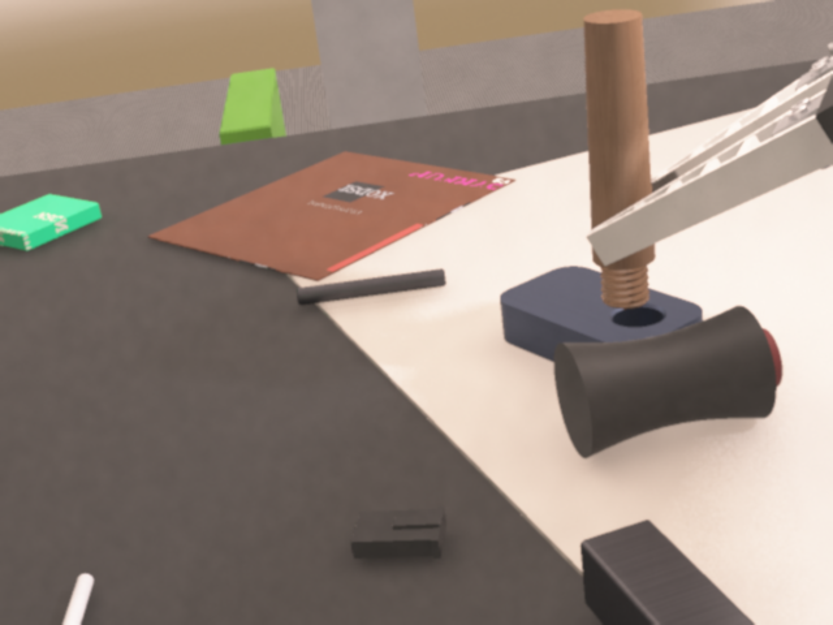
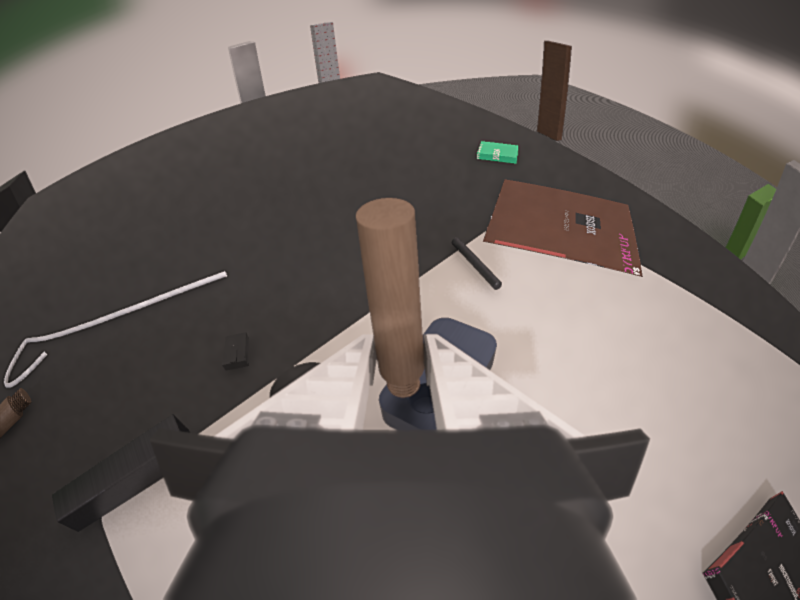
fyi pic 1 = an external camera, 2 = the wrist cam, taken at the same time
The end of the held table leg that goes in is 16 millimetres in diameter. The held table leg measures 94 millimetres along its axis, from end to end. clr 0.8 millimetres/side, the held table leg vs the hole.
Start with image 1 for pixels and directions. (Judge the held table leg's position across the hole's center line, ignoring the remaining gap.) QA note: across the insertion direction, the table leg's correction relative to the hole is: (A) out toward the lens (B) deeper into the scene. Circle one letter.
B

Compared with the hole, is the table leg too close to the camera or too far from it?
Too close

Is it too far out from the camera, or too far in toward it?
Too far in toward the camera, 10.4 mm.

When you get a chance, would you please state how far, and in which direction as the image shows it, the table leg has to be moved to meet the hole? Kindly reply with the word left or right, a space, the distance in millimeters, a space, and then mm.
right 3.7 mm

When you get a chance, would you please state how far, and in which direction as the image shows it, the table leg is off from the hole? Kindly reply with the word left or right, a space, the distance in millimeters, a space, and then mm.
left 3.7 mm

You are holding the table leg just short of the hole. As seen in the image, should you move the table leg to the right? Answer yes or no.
Yes
